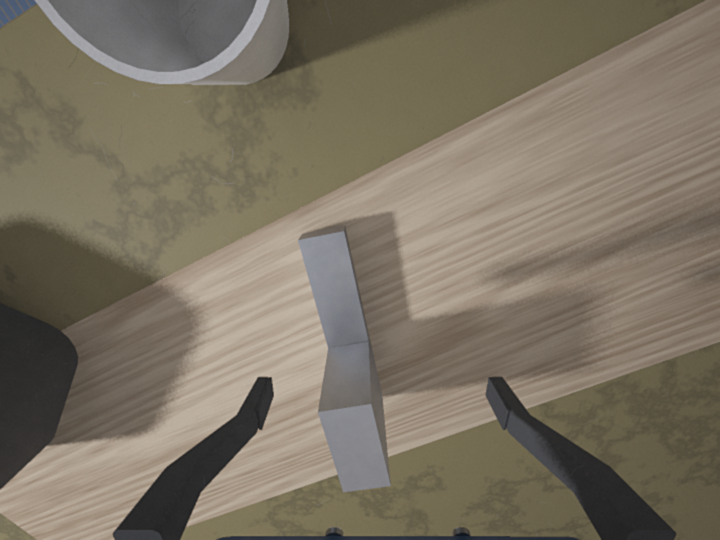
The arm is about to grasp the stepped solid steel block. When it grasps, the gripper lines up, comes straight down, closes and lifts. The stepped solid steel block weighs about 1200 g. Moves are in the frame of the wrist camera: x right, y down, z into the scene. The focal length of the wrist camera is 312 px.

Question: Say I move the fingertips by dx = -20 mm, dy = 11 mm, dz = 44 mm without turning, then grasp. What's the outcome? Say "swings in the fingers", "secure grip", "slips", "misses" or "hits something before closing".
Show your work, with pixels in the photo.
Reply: Open fingertips: (261, 377) and (428, 377)
Their height above the table: 30 mm
Way in: clear.
The fingers overlap it by 41 mm from their tips.
Width at the pads: 30 mm
Once gripped, the pads press on it about 10° from head-on.
Weight: about 1200 g
Center of mass: (352, 377), 1 mm horizontally from the middle of where it's gripped
The pads can hold that.
Answer: secure grip

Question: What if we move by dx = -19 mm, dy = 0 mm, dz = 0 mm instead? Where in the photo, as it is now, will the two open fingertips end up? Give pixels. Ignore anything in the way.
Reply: (235, 386) and (448, 386)

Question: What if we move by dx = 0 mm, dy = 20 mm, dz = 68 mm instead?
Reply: (299, 378) and (448, 378)

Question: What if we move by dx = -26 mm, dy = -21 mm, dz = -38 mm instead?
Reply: (178, 367) and (458, 367)

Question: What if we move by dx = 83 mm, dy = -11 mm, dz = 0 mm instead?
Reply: (435, 364) and (649, 364)

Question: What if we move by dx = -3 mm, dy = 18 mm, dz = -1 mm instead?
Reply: (266, 422) and (481, 422)

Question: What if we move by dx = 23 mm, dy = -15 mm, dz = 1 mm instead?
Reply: (318, 356) and (530, 356)

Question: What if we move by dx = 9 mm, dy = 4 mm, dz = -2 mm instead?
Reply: (290, 394) and (506, 394)

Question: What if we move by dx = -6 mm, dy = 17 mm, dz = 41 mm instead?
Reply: (281, 389) and (451, 389)
